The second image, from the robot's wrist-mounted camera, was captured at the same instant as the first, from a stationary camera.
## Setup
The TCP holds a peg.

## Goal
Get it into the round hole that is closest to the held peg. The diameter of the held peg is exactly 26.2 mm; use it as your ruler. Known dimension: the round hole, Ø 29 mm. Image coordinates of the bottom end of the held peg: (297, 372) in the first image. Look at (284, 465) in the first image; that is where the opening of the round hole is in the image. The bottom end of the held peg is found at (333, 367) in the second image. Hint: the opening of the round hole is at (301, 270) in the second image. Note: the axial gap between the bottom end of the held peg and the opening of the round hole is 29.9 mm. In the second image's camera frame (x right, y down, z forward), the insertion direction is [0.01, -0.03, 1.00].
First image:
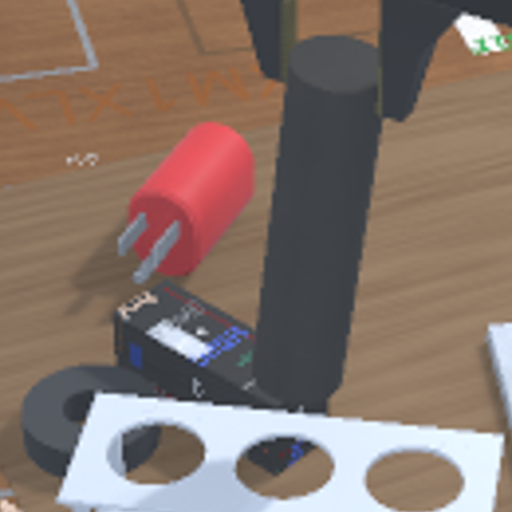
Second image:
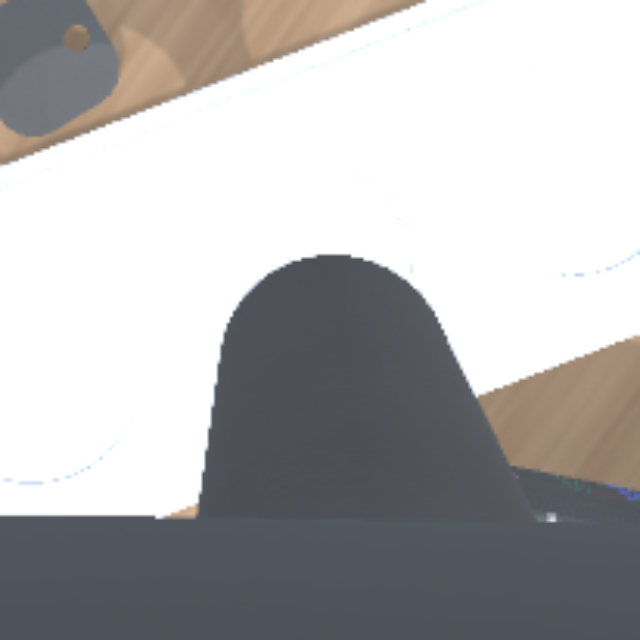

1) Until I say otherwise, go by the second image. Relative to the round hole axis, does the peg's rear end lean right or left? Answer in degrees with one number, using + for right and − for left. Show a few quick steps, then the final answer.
Tip at (333, 367)
50 mm back along its center line: (352, 486)
If it were straight, that would be at (418, 476)
The difference has a component of 64.5 px left
At about 11.47 px/mm, that's 64.5 / 11.47 = 5.6 mm
Its rear end leans asin(5.6 / 50) = 6° that way, so its tip points right
Answer: -6

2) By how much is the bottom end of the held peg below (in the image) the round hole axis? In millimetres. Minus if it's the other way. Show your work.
Tip at (333, 367), round hole at (301, 270)
Gap along the axis ≈ 29.9 mm
Pushed straight in, it lands at (300, 324)
Its miss has a component of 54.0 px down in the image
Scale that way ≈ 7.62 px/mm
Offset = 54.0 / 7.62 = 7.1 mm
Answer: 7.1

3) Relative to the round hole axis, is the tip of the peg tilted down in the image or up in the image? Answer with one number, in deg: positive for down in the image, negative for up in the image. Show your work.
Tip at (333, 367)
50 mm back along its center line: (352, 486)
If it were straight, that would be at (418, 476)
The difference has a component of 11.3 px down in the image
At about 11.37 px/mm, that's 11.3 / 11.37 = 1.0 mm
Its rear end leans asin(1.0 / 50) = 1° that way, so its tip points up in the image
Answer: -1
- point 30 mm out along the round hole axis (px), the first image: (283, 386)
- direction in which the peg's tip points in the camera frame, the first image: [-0.14, 0.76, 0.64]
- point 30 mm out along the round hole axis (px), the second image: (335, 306)
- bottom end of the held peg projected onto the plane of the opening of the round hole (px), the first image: (297, 451)

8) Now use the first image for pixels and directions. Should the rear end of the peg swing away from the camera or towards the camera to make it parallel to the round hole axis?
away

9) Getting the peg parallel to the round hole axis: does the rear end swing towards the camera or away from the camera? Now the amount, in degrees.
2° away
